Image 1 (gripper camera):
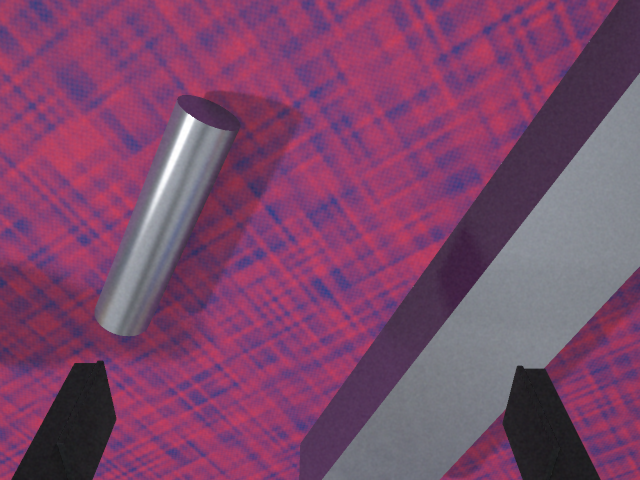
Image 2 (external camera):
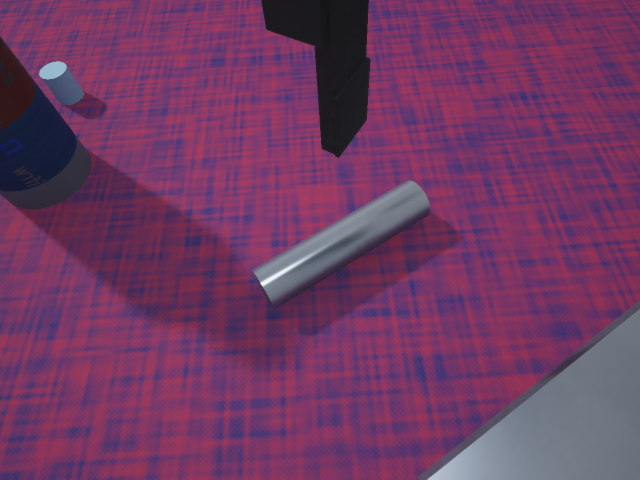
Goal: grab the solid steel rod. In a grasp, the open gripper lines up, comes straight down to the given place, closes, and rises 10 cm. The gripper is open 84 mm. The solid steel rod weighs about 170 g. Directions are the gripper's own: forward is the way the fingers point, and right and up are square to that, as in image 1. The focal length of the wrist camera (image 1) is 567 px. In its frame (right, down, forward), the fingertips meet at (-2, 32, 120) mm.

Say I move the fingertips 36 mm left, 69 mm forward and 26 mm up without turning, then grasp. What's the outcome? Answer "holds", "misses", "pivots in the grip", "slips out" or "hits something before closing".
holds

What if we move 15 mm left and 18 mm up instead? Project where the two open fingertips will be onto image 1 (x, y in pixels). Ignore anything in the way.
(20, 321) and (451, 326)

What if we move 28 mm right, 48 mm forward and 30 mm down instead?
(267, 348) and (536, 352)

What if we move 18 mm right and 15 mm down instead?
(204, 439) and (578, 443)

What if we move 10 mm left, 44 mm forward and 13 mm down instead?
(133, 312) and (423, 316)

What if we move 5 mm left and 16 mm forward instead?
(113, 340) and (469, 344)

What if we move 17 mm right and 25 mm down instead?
(200, 468) and (560, 472)
